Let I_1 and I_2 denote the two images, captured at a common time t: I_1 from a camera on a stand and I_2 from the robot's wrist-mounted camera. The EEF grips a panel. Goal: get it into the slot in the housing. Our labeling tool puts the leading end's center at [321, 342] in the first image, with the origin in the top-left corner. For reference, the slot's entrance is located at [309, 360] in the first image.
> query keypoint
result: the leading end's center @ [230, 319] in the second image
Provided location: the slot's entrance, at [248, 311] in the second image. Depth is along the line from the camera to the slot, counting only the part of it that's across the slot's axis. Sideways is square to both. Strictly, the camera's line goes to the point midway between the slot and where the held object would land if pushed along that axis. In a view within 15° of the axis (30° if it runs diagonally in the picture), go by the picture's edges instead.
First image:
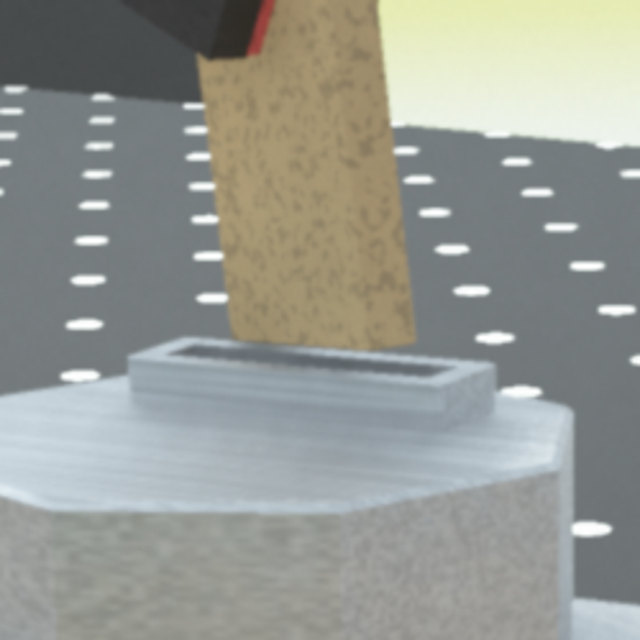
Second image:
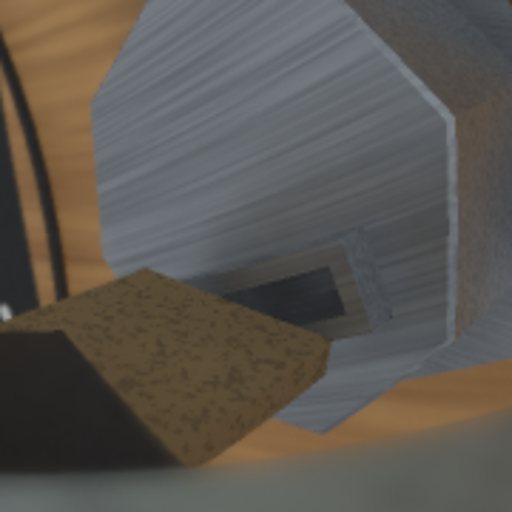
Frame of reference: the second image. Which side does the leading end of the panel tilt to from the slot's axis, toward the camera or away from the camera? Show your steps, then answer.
Leading end at [230, 319]
20 mm back along its center line: [138, 368]
If it were straight, that would be at [124, 368]
The difference has a component of 10.7 px toward the camera
At about 4.36 px/mm, that's 10.7 / 4.36 = 2.5 mm
Its back end leans asin(2.5 / 20) = 7° that way, so its leading end points away from the camera
So: Away
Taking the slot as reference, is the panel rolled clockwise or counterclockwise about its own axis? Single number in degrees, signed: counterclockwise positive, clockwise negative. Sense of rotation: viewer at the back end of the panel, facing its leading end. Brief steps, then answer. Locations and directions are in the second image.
Across its leading end, its midline runs from [145, 283] to [329, 356]
Matched to the slot, that would run from [151, 336] to [324, 294]
So it's rolled about 32° clockwise
So: -32
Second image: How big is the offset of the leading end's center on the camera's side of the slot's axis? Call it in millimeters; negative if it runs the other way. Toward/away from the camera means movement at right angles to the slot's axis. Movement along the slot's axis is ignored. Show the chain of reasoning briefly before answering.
The second image: leading end at [230, 319], slot at [248, 311]
The first image: leading end at [321, 342], slot at [309, 360]
Let g be the gap along the axis, d the offset away from the second image's camera, and s the offset downward in the second image
s ≈ -0.2 mm
In the second image it looks 2.7 mm out along the axis: 0.73 g + 0.68 d = 2.7
In the first image it looks 2.1 mm out along the axis: 0.98 g - 0.06 d + 0.18 s = 2.1
Solving: g = 2.3 mm, d = 1.5 mm
So: -1.5
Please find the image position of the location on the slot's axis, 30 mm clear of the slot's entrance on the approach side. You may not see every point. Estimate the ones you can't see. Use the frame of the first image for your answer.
[305, 97]
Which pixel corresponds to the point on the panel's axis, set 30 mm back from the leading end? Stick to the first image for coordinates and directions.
[290, 77]
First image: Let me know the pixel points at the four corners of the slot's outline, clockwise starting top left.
[163, 354], [194, 344], [459, 366], [429, 378]
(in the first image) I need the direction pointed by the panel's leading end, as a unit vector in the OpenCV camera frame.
[0.13, 0.97, 0.19]
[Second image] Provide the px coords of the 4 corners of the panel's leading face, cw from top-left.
[146, 267], [333, 338], [325, 374], [143, 299]
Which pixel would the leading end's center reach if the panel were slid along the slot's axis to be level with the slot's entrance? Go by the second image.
[241, 314]
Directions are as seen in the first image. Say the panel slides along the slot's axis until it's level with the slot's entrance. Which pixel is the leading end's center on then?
[321, 361]
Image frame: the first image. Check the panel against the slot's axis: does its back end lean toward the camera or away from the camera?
Away
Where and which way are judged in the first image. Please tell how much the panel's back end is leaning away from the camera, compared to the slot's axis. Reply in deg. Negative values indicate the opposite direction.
5
